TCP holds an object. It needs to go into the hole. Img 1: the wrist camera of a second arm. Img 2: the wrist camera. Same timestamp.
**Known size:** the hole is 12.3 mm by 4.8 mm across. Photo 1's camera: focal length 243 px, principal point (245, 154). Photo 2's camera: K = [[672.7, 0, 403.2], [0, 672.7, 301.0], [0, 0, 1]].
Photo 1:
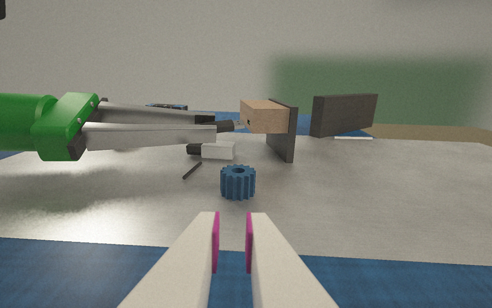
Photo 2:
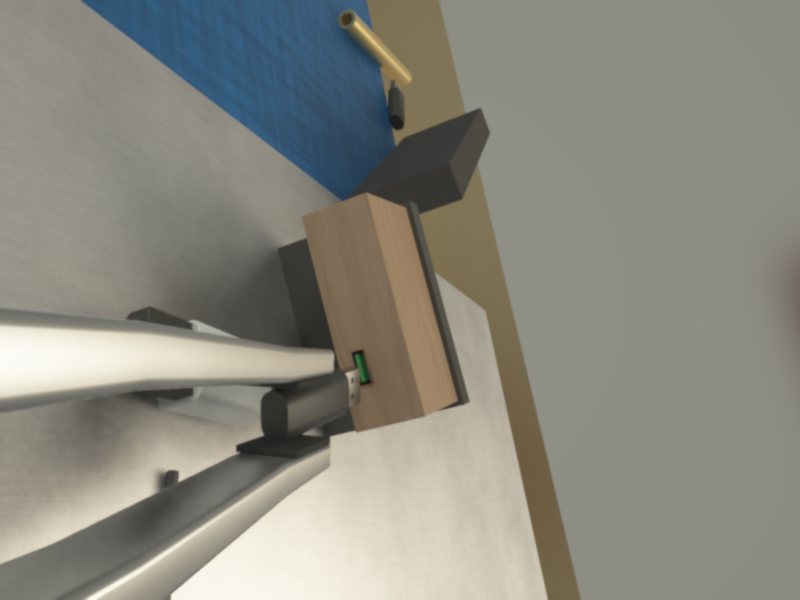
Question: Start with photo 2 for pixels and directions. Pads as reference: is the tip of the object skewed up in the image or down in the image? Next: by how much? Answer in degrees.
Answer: up, 6°
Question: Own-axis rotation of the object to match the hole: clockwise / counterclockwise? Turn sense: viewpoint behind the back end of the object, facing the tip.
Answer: counterclockwise
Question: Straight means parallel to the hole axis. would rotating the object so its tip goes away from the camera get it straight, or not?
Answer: yes
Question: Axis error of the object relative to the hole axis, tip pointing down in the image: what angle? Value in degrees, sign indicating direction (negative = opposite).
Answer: -4
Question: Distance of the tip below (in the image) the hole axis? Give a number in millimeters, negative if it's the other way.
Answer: 5.0
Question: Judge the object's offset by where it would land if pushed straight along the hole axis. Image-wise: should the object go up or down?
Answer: Up
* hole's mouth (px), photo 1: (248, 122)
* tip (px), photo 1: (243, 123)
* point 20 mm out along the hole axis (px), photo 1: (231, 122)
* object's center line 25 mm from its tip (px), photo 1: (221, 126)
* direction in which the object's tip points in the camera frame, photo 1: [0.96, -0.14, 0.22]
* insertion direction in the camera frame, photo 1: [0.98, -0.03, 0.20]
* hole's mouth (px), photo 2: (361, 367)
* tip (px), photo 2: (354, 384)
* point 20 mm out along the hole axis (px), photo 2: (335, 373)
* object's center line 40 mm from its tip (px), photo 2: (286, 411)
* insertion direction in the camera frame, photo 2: [0.35, 0.00, 0.94]
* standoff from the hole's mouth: 7.0 mm
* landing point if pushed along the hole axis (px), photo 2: (362, 382)
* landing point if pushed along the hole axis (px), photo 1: (249, 123)
